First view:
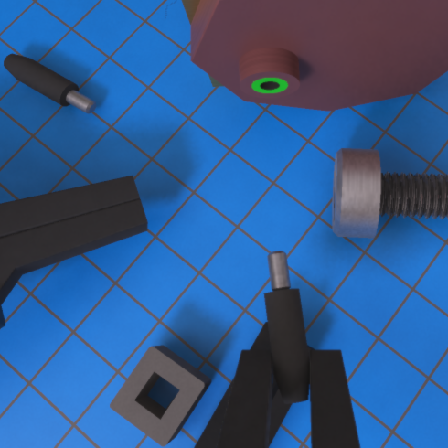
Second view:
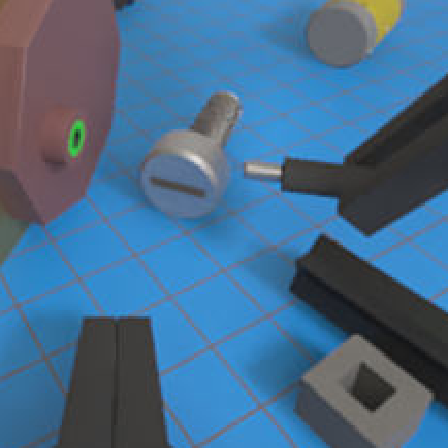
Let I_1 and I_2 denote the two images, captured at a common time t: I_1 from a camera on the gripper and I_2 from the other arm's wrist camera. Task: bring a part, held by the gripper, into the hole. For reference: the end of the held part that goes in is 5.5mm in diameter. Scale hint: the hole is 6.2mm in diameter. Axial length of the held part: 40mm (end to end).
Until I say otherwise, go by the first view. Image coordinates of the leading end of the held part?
(276, 252)
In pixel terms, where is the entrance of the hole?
(269, 85)
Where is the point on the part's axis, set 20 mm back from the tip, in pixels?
(286, 324)
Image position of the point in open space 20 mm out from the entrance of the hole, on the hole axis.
(272, 146)
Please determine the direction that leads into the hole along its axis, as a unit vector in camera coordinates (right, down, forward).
[-0.05, -0.96, 0.28]
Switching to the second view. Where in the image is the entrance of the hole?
(76, 138)
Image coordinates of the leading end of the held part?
(243, 169)
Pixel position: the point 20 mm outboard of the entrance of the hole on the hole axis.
(138, 150)
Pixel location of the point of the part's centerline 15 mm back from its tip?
(297, 176)
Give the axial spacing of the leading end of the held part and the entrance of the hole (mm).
51.6 mm
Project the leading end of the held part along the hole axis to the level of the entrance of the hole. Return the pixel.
(76, 138)
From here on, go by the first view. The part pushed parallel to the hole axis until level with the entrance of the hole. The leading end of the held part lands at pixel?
(269, 85)
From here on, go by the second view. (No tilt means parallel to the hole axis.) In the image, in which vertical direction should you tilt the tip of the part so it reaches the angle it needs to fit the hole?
Up
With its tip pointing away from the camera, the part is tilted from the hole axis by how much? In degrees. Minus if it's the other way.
-4
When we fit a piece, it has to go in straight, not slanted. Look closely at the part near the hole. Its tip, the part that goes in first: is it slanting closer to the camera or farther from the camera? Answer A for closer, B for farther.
A
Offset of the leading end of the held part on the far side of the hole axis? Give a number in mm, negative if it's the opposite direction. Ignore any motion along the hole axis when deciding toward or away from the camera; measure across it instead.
0.0
